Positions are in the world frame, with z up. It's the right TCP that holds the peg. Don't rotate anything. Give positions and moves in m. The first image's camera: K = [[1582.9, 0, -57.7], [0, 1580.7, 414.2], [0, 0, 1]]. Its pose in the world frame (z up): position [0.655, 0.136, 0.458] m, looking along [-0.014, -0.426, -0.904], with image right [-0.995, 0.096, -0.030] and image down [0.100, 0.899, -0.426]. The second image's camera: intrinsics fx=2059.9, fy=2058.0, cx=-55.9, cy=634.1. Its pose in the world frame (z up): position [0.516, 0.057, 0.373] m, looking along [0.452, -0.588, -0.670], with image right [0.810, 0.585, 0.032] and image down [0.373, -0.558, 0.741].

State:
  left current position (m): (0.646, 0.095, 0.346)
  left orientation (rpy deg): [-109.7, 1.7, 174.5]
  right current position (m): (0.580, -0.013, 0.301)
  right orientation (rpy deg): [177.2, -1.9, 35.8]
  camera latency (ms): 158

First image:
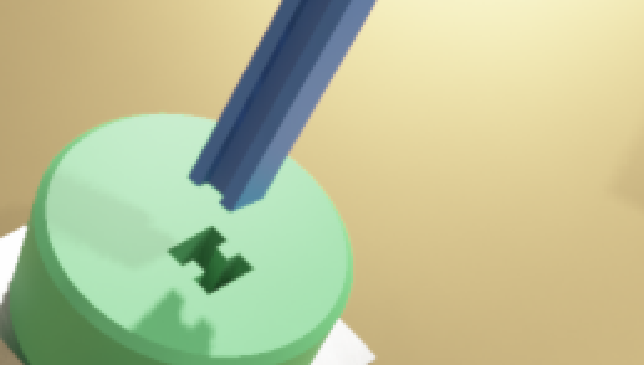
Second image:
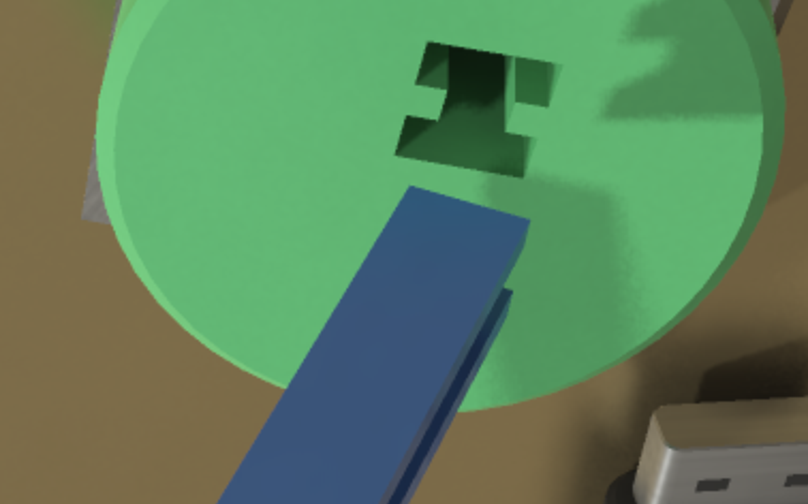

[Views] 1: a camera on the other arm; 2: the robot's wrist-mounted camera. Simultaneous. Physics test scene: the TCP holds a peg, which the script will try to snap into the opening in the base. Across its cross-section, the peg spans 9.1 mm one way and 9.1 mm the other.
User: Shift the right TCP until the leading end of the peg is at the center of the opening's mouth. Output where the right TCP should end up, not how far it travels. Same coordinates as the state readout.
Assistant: (0.581, -0.009, 0.288)

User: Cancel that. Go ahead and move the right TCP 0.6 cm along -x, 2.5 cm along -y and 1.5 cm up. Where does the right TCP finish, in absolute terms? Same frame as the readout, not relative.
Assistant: (0.574, -0.038, 0.316)

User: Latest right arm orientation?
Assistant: [177.2, -1.9, 35.8]
